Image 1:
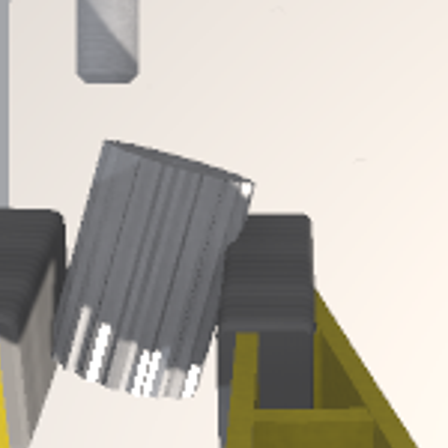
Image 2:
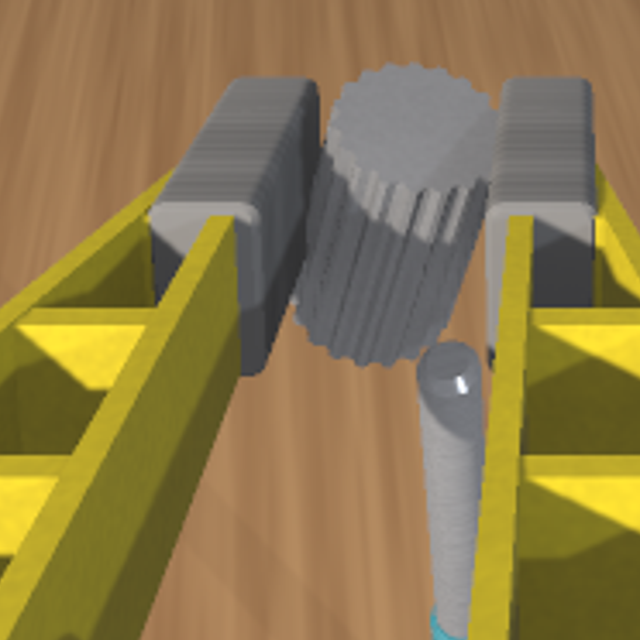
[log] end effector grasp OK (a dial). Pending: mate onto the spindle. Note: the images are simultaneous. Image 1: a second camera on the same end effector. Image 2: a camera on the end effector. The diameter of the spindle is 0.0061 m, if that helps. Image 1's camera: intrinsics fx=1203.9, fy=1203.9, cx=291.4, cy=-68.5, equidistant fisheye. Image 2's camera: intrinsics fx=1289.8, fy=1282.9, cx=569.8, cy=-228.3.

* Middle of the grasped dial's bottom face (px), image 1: (179, 162)
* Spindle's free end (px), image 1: (107, 83)
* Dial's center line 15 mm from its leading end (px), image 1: (139, 308)
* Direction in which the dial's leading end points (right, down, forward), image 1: [0.27, -0.95, 0.13]
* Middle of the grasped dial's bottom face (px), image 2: (370, 295)
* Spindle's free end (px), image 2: (448, 361)
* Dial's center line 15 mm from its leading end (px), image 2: (405, 179)
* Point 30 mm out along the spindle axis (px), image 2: (432, 116)
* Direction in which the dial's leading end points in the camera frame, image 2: [-0.27, 0.85, 0.45]
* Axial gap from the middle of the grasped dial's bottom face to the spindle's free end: 7 mm
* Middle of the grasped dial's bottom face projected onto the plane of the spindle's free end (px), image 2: (376, 350)
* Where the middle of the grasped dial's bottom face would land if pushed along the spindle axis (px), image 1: (180, 84)

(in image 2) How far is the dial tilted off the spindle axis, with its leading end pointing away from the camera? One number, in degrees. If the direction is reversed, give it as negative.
+3.4

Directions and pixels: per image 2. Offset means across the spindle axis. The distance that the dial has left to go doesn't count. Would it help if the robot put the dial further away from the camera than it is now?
No

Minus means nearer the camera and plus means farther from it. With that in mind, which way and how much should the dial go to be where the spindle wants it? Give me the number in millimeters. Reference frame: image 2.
-2 mm

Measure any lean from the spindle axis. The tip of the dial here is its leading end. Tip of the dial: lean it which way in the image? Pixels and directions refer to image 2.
Right

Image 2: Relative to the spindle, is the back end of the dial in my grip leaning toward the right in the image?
Yes
